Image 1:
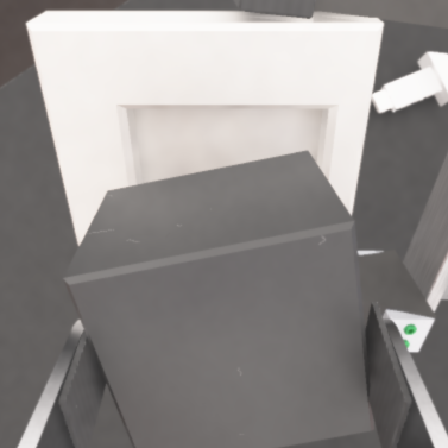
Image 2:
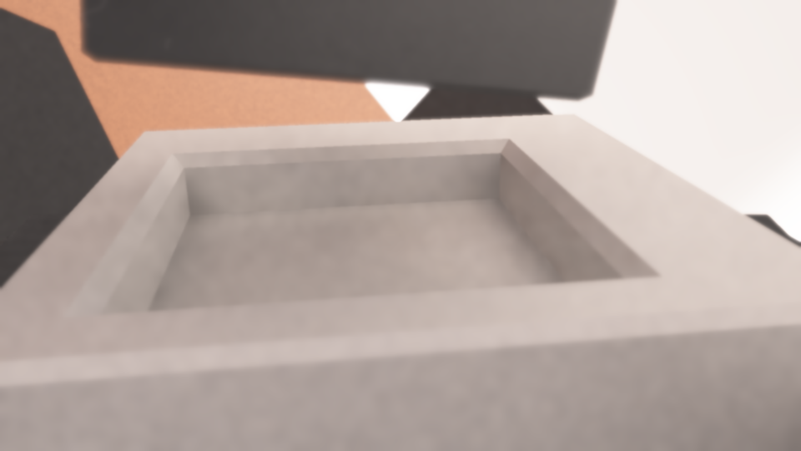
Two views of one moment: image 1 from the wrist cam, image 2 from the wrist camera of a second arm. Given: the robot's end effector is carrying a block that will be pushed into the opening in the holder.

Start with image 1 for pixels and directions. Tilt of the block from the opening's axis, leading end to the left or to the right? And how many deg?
3 degrees left

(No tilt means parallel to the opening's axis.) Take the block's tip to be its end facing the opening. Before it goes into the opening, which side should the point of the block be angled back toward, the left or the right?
It should be angled back toward the right.

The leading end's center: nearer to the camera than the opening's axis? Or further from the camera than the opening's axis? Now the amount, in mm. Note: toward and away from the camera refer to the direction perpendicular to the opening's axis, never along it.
4 mm further

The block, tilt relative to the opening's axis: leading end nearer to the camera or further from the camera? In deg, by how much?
9 degrees further

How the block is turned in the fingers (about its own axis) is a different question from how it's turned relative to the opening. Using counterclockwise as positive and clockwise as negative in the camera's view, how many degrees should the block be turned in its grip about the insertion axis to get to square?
-11°

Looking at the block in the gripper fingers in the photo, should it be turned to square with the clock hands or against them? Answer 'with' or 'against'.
with

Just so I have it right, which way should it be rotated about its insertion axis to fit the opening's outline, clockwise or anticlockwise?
Clockwise

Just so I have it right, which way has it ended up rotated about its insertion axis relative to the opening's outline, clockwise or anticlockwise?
Anticlockwise

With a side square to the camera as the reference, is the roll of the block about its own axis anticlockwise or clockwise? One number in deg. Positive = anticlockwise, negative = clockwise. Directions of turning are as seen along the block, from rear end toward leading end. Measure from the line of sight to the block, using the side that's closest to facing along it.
7
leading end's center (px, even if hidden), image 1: (227, 255)
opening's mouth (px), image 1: (228, 198)
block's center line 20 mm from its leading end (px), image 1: (230, 300)
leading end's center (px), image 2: (315, 37)
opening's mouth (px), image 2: (356, 199)
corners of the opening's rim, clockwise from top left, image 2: (182, 156), (501, 141), (634, 269), (91, 306)
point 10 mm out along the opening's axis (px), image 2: (353, 126)
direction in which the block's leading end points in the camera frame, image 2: [-0.15, 0.91, 0.39]
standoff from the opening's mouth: 21 mm
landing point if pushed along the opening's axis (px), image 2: (324, 201)
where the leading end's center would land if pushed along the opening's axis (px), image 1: (228, 210)
